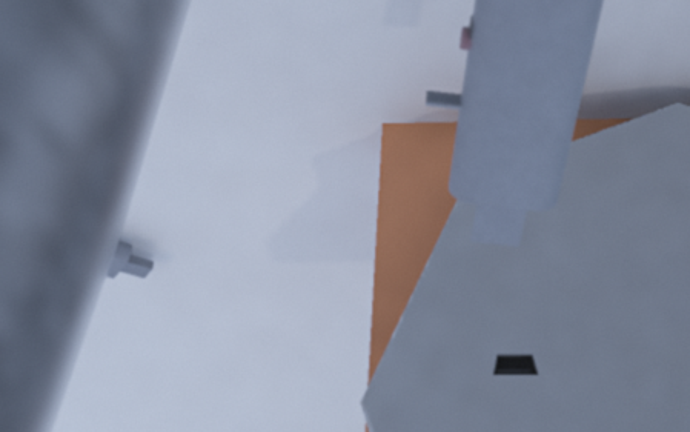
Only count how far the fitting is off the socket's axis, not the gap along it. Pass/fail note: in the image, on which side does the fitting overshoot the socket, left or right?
Left

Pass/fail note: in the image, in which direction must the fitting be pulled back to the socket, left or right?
Right

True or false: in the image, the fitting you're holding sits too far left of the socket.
True

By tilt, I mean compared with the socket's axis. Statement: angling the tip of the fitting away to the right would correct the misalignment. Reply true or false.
true

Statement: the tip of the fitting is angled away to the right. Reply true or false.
false

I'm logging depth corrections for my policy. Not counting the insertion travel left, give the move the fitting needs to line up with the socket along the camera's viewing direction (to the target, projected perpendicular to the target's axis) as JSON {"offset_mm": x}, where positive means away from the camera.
{"offset_mm": -0.9}

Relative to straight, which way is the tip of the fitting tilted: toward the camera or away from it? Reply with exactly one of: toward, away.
toward

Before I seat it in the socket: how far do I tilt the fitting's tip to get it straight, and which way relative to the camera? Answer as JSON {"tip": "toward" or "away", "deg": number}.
{"tip": "away", "deg": 20}
